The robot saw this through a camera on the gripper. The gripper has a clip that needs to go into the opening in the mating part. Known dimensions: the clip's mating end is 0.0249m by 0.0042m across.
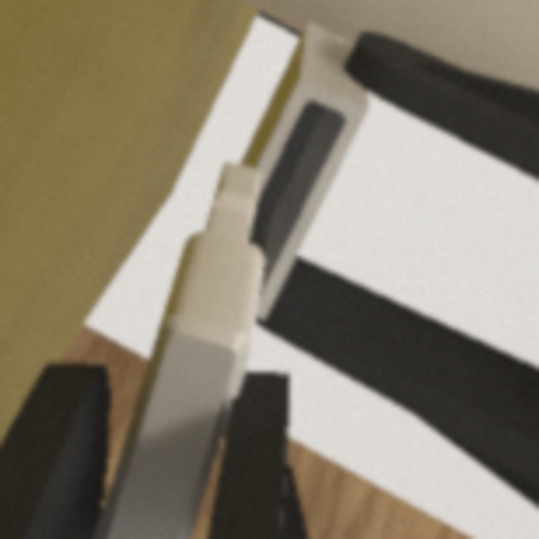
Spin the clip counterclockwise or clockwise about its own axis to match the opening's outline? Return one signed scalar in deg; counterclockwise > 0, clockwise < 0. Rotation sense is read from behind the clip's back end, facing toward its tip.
-8
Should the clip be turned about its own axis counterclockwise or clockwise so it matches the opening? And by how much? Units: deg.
Clockwise, 8°
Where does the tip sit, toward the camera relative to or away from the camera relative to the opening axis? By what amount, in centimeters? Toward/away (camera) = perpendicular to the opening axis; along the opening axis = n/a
Away, 0.33 cm
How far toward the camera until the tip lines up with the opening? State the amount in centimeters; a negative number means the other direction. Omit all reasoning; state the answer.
0.33
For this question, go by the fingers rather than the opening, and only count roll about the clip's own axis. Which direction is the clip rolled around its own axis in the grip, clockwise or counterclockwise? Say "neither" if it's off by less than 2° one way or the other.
Clockwise
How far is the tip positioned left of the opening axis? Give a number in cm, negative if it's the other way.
0.63
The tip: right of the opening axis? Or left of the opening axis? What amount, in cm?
Left, 0.63 cm
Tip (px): [214, 257]
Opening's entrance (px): [281, 201]
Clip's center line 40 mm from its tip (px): [157, 492]
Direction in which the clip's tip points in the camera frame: [0.01, -0.21, 0.98]
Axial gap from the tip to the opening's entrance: 1.05 cm
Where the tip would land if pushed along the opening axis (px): [224, 217]
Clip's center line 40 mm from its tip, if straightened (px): [157, 491]
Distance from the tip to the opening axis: 0.72 cm
